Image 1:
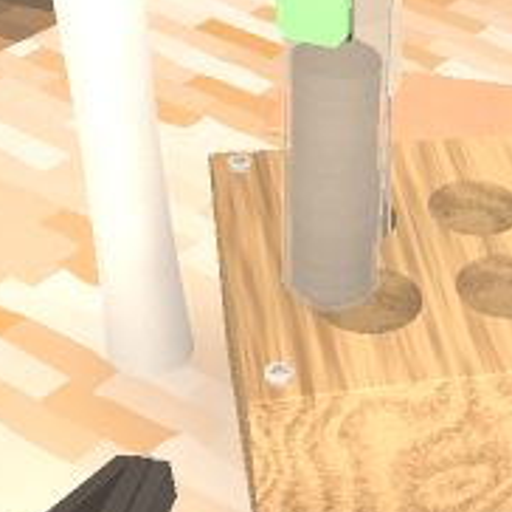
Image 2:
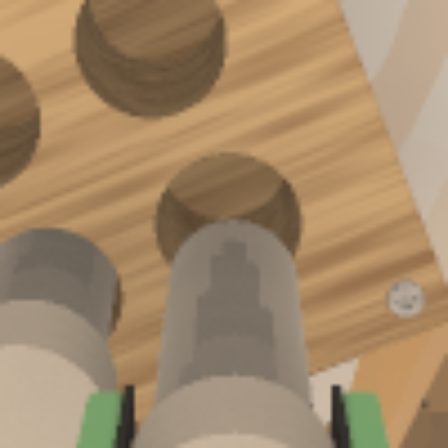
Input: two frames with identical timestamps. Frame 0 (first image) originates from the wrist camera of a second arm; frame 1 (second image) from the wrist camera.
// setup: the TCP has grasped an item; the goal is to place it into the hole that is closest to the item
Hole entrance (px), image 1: [369, 299]
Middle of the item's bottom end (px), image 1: [331, 286]
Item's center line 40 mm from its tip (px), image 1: [336, 81]
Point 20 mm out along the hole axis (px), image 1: [369, 205]
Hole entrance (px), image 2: [228, 225]
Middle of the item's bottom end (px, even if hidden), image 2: [233, 280]
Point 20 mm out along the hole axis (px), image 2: [232, 273]
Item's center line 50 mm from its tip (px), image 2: [233, 418]
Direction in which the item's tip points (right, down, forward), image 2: [0.00, -0.36, 0.93]
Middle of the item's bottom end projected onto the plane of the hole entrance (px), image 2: [232, 275]
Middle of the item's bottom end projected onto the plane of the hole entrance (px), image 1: [331, 295]

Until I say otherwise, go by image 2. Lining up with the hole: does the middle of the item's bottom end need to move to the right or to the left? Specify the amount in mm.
0.0 mm

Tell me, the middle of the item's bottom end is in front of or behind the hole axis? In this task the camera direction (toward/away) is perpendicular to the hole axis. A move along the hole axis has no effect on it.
Behind

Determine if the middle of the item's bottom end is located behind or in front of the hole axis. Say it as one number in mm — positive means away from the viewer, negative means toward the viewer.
6.7

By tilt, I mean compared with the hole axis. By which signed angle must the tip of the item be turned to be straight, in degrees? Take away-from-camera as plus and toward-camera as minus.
-2.1°

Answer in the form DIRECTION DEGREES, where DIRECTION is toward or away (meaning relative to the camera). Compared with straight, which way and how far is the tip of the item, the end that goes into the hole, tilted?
away 2.1

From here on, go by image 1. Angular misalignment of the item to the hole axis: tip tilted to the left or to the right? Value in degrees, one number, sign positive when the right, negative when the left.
-2.3
